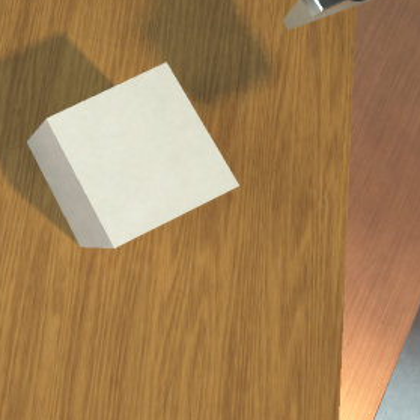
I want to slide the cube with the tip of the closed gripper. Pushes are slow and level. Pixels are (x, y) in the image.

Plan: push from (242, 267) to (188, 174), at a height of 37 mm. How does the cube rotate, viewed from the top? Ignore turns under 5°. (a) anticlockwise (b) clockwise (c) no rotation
a
